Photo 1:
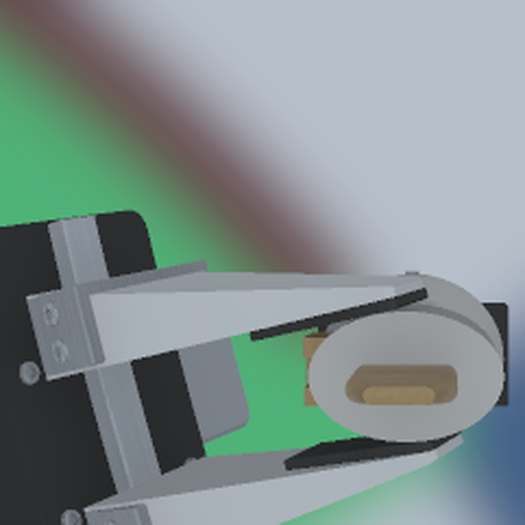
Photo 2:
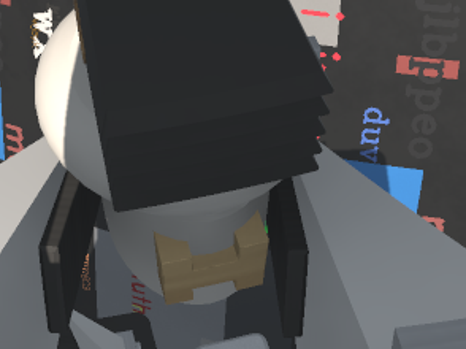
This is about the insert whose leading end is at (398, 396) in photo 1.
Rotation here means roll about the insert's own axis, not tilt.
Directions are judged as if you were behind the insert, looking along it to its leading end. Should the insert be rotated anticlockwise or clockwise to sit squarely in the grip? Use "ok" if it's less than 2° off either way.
clockwise
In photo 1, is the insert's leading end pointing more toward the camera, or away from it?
toward
